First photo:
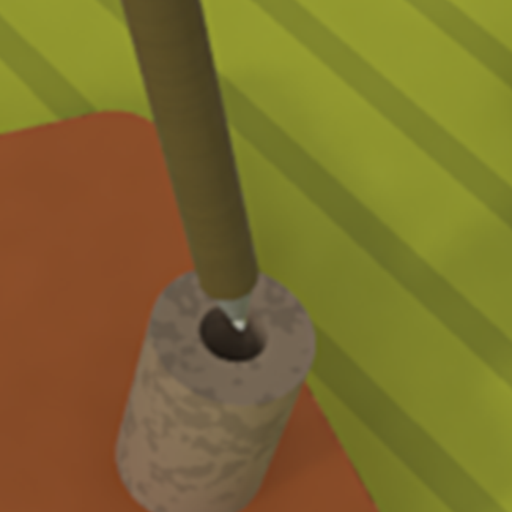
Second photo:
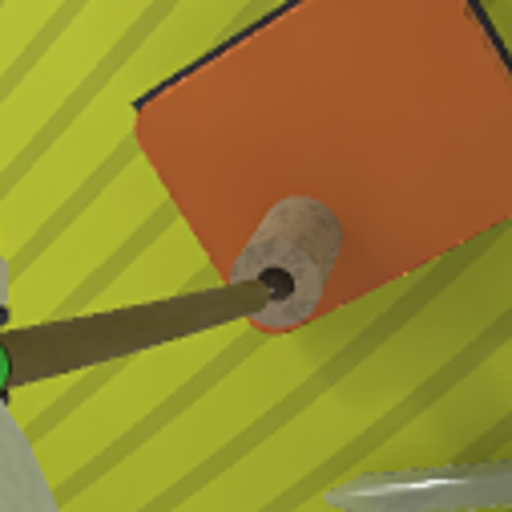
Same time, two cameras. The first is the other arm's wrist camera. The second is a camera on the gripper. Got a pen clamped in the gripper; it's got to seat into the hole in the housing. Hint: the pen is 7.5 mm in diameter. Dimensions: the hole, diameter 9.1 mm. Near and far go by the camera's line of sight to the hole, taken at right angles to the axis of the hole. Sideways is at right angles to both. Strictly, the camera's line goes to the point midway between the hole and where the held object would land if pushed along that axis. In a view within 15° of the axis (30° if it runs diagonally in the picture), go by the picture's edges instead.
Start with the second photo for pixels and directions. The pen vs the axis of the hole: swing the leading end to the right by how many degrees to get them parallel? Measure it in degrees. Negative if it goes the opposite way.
-13
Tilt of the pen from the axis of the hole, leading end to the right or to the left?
Right
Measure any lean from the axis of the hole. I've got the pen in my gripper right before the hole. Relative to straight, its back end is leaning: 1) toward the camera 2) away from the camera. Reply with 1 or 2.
1
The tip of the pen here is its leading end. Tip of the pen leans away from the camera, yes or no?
Yes
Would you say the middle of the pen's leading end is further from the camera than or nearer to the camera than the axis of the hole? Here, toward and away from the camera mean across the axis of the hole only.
Further
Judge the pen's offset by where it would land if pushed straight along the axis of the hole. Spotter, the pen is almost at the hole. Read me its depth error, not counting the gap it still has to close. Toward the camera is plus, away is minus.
-1 mm
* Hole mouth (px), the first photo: (233, 333)
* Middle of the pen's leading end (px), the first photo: (241, 326)
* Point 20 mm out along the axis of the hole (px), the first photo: (265, 240)
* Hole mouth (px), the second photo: (275, 284)
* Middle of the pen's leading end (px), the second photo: (270, 291)
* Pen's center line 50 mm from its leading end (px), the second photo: (188, 314)
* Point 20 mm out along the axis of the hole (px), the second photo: (255, 320)
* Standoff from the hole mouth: 3 mm
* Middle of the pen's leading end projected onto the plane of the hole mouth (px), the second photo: (272, 286)
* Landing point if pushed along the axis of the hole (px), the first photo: (237, 338)
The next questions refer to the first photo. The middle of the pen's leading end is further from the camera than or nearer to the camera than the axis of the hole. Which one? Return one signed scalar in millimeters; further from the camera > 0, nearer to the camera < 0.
-1
